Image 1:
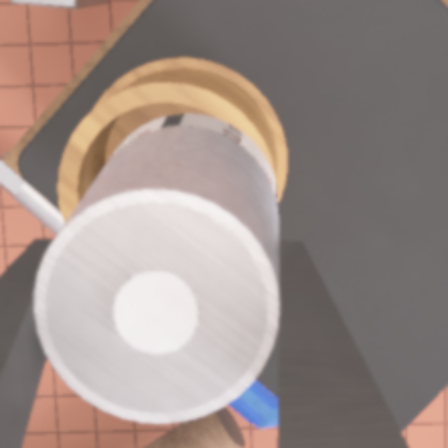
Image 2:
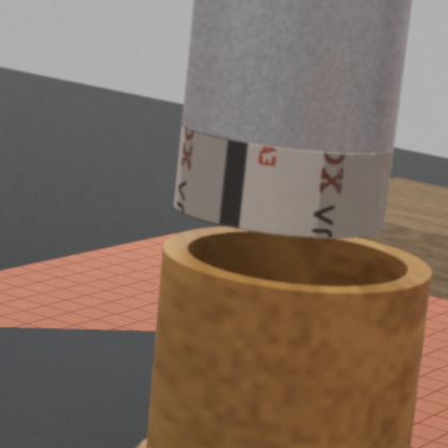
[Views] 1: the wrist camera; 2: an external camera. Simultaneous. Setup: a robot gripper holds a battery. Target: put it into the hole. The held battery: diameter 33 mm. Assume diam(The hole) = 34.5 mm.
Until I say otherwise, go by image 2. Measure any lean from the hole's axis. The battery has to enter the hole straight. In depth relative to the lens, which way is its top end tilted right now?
Away from the lens
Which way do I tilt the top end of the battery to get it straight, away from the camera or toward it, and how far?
Toward the camera, 2.3 degrees
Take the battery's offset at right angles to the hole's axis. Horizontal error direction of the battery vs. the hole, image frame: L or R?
L
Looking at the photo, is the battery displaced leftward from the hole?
Yes
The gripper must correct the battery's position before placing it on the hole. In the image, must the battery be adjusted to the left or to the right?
To the right
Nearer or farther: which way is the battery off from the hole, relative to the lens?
Farther
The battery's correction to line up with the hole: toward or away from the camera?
Toward
